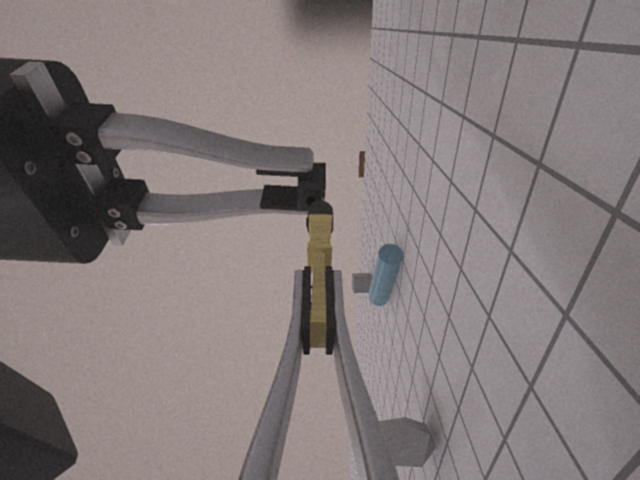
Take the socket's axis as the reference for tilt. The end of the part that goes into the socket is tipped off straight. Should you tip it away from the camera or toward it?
toward
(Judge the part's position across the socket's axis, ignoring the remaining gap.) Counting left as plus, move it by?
4 mm
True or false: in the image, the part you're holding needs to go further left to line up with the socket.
True
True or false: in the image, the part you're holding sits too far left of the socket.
False
